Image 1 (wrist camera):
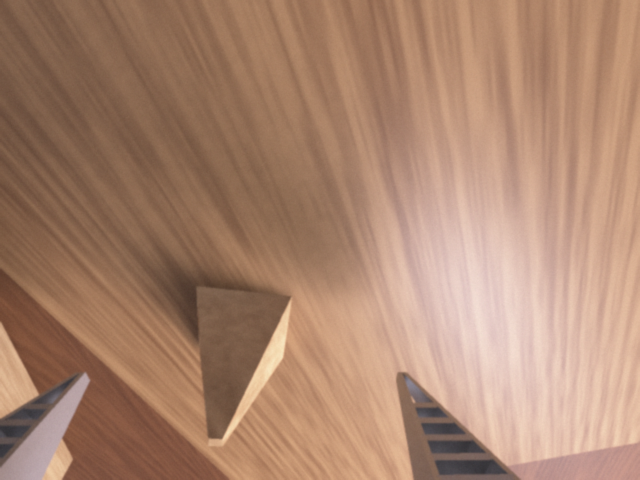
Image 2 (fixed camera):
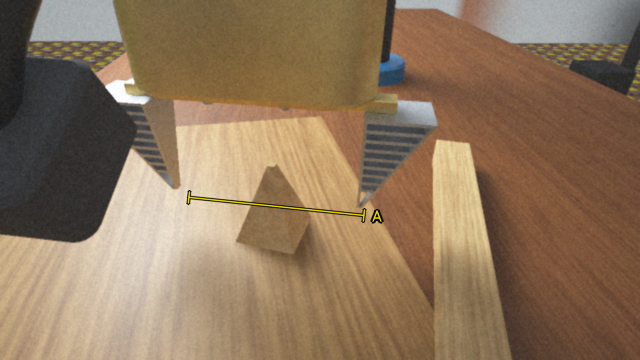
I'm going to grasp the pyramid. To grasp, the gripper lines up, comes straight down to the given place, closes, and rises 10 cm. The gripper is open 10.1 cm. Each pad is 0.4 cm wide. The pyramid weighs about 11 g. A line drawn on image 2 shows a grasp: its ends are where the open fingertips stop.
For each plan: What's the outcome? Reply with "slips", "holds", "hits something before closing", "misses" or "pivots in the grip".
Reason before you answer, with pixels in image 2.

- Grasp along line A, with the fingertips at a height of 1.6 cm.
Open fingertips: (188, 197) and (363, 215)
Way in: clear.
The fingers overlap it by 2.7 cm from their tips.
Width at the pads: 2.3 cm
Once gripped, the pads press on it about 20° from head-on.
Weight: about 11 g
Center of mass: (274, 212), 0.1 cm horizontally from the middle of where it's gripped
The pads can hold that.
Answer: holds
